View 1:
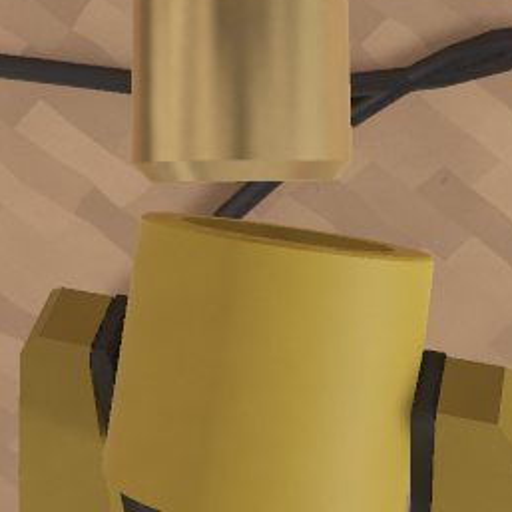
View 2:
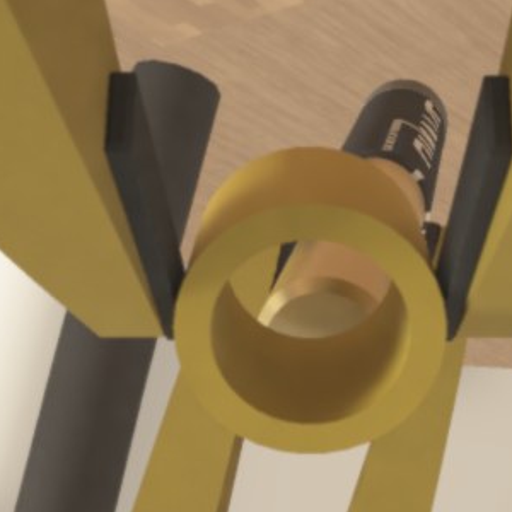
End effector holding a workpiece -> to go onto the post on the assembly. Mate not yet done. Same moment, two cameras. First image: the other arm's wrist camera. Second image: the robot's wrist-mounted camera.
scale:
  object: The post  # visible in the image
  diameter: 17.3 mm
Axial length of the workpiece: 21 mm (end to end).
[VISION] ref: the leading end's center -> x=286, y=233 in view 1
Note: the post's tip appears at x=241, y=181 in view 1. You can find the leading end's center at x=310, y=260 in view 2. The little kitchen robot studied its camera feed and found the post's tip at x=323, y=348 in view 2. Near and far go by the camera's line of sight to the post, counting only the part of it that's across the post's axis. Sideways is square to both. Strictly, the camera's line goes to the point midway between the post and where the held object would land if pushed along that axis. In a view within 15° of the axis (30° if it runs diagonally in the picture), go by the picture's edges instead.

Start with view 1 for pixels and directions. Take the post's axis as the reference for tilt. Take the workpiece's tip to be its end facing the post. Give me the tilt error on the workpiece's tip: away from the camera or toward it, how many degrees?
Toward the camera, 2°
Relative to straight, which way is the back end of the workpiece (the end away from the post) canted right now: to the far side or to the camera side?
Far side
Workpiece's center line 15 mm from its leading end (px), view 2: x=310, y=311
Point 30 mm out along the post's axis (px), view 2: x=278, y=474
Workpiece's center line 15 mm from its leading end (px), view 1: x=262, y=413
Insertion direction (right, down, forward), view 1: [-0.01, -0.98, 0.19]
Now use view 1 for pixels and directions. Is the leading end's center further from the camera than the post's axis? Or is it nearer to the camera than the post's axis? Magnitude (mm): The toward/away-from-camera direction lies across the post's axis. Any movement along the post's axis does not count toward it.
12.0 mm further
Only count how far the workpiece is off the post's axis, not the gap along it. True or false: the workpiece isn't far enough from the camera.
False
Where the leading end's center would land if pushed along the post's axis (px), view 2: x=316, y=247
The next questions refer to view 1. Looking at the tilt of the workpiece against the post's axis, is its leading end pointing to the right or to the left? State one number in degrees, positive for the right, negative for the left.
+9
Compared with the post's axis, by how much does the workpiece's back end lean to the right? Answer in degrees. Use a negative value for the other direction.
-9
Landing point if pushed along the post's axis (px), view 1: x=286, y=181
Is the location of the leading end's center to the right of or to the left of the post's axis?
Right
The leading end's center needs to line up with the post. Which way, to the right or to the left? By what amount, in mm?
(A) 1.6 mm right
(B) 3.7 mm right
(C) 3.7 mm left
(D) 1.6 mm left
C
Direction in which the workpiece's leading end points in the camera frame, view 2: [-0.03, -0.46, 0.89]
